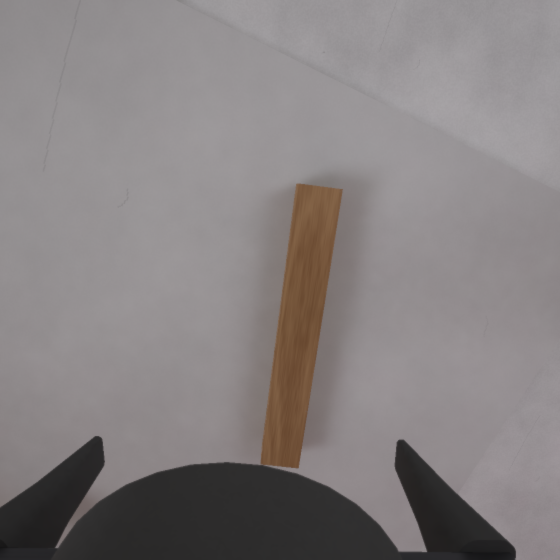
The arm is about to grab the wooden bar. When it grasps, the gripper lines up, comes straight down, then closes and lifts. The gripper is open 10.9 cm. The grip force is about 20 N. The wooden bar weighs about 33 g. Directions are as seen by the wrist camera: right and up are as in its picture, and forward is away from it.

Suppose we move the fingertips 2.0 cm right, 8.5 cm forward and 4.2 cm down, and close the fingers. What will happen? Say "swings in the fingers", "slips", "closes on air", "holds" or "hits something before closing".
holds

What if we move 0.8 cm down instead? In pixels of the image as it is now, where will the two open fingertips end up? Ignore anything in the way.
[103, 472] and [395, 476]

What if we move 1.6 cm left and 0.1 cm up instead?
[60, 448] and [352, 451]

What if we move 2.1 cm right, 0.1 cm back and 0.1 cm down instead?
[159, 455] and [454, 458]
